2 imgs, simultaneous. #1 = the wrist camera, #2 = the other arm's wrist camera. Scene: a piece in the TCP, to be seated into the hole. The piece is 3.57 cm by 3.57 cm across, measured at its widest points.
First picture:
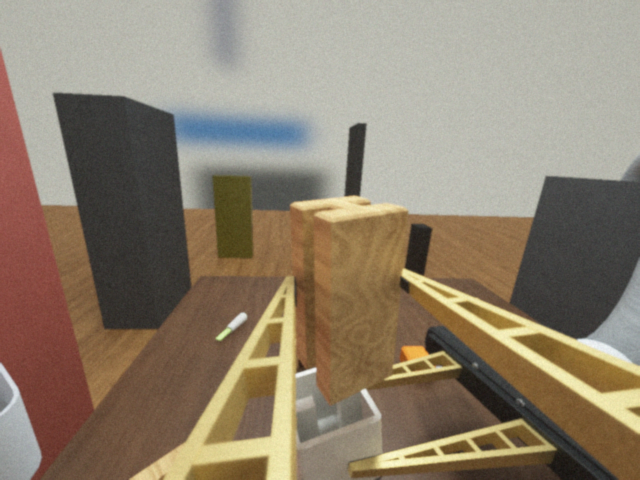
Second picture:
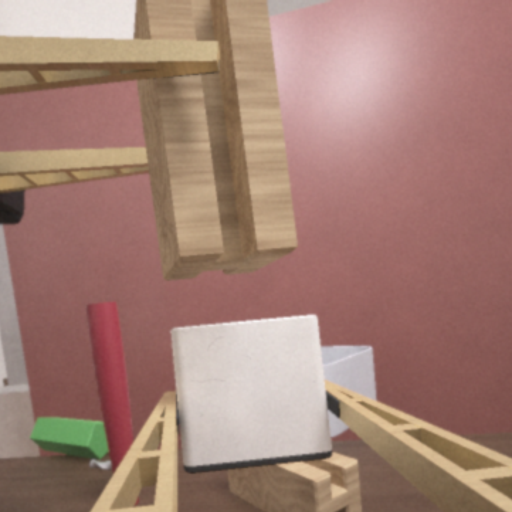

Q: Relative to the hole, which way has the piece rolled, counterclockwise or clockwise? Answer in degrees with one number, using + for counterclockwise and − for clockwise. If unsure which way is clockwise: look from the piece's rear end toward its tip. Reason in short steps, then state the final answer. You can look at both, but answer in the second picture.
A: Across its tip, its midline runs from (174, 272) to (270, 263)
Matched to the hole, that would run from (173, 273) to (273, 261)
So it's rolled about 11° counterclockwise
Answer: 11

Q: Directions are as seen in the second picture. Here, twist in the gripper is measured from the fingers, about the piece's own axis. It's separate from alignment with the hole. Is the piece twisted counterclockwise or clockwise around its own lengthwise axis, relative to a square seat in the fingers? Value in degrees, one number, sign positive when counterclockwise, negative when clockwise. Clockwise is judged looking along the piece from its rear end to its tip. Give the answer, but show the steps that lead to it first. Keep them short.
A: Across its tip, its midline runs from (174, 272) to (270, 263)
Square in the fingers, that would run from (175, 275) to (274, 259)
So it's rolled about 23° counterclockwise
Answer: 23

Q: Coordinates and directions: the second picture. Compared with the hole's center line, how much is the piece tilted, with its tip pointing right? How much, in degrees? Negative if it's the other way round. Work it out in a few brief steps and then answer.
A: Tip at (223, 267)
50 mm back along its center line: (204, 115)
If it were straight, that would be at (209, 122)
The difference has a component of 4.2 px left
At about 3.01 px/mm, that's 4.2 / 3.01 = 1.4 mm
Its rear end leans asin(1.4 / 50) = 2° that way, so its tip points right
Answer: 2

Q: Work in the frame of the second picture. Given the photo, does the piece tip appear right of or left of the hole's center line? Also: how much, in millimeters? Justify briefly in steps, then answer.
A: Tip at (223, 267), hole at (236, 328)
Gap along the axis ≈ 19.8 mm
Pushed straight in, it lands at (229, 326)
Its miss has a component of 6.1 px left
Scale that way ≈ 2.94 px/mm
Offset = 6.1 / 2.94 = 2.1 mm
Answer: Left, 2.1 mm

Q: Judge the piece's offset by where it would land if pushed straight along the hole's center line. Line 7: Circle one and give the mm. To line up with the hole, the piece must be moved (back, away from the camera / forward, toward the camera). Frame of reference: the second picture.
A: Back, away from the camera, 10.1 mm

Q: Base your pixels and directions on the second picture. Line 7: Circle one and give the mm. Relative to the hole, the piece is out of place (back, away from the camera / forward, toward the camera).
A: Forward, toward the camera, 10.1 mm

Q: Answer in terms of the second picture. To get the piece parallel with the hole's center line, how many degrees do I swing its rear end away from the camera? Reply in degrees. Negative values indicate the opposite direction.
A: 5

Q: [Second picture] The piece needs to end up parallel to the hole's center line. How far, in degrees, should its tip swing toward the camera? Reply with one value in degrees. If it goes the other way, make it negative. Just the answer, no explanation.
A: 5

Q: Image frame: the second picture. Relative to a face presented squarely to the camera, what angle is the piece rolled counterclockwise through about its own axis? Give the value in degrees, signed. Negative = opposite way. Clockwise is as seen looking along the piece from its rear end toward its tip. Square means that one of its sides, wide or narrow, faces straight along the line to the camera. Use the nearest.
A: 18

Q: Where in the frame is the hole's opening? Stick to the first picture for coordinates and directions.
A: (325, 396)

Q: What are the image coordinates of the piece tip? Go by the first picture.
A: (341, 366)

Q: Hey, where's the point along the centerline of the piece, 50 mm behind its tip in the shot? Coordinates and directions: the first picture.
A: (343, 280)

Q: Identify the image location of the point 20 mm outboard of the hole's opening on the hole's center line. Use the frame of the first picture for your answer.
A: (322, 367)

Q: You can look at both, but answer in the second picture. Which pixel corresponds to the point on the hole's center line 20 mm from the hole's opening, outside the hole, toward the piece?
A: (230, 273)

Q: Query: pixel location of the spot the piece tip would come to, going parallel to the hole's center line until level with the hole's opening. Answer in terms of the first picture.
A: (344, 395)

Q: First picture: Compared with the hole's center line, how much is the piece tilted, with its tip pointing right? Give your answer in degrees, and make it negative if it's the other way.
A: -5

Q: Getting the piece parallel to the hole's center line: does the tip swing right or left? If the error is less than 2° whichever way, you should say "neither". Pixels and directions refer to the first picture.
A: Right
